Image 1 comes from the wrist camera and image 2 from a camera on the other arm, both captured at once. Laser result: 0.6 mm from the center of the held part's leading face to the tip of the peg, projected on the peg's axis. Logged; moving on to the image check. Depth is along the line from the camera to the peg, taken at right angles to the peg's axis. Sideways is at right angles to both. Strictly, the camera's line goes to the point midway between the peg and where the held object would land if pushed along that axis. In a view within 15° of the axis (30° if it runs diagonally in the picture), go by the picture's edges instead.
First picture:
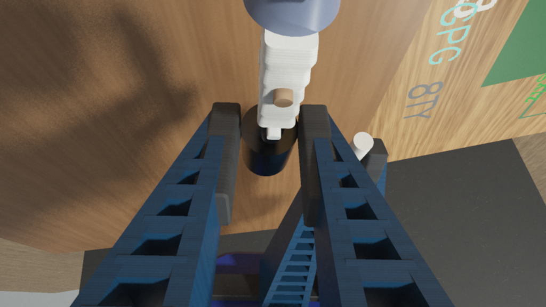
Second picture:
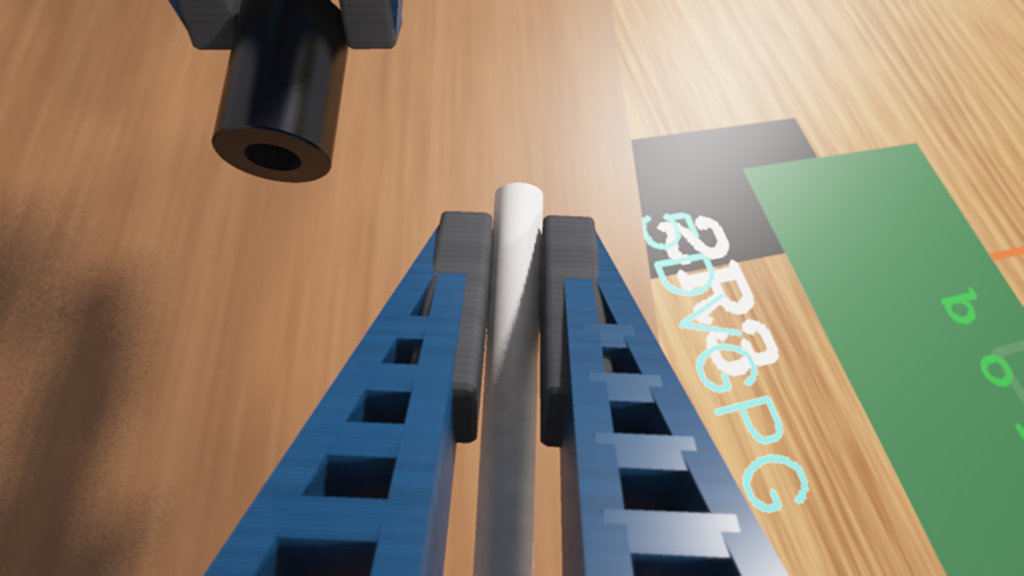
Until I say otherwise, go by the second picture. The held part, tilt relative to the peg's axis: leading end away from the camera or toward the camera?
away

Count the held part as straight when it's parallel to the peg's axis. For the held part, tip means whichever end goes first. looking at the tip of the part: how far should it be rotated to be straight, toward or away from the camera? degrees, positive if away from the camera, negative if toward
-4°
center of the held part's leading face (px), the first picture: [265, 154]
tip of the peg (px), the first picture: [363, 141]
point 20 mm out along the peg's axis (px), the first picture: [386, 113]
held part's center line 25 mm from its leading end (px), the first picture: [270, 124]
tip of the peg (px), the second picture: [518, 195]
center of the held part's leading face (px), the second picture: [272, 157]
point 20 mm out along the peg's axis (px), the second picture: [523, 84]
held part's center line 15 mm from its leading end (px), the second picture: [289, 65]
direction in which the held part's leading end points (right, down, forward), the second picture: [-0.04, 0.95, -0.30]
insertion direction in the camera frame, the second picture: [-0.04, 0.93, -0.37]
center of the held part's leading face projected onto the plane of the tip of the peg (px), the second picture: [272, 161]
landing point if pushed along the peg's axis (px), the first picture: [265, 154]
